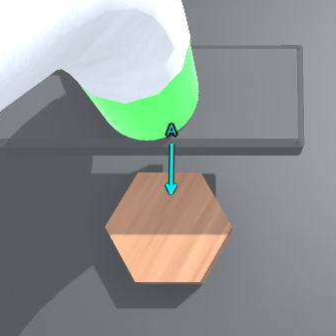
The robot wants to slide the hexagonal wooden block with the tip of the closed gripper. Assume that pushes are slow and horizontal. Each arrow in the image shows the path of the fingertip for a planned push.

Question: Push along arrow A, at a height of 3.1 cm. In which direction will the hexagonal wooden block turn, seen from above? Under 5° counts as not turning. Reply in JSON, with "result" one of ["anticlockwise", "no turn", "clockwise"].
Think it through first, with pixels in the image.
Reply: The push goes from (171, 144) to (171, 193).
In the image, it goes mostly down.
The center of mass is at (172, 230).
The push's line passes through the center of mass.
Pushing down, through the center of mass, slides it with almost no turn.
Answer: {"result": "no turn"}
